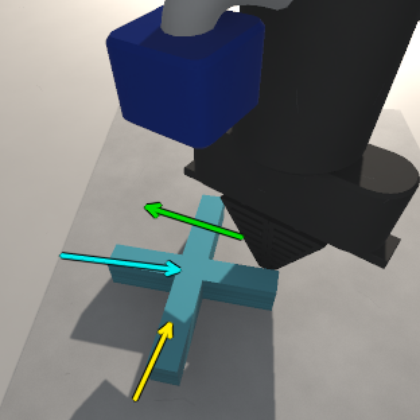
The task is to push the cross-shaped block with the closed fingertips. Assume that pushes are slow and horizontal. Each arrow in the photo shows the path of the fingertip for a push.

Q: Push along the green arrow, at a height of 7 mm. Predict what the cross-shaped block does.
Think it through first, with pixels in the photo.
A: The push goes from [241, 237] to [147, 207].
In the photo, it goes mostly left.
The center of mass is at [192, 276].
The push's line passes above the center of mass.
Pushing left, above the center of mass, turns it counterclockwise.
Answer: It slides, and turns counterclockwise by about 40° (seen from above).
